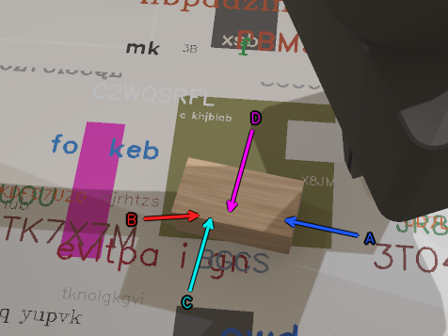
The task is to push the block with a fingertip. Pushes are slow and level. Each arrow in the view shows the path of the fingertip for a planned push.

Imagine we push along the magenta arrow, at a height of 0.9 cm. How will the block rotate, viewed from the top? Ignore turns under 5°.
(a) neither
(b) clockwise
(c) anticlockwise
c
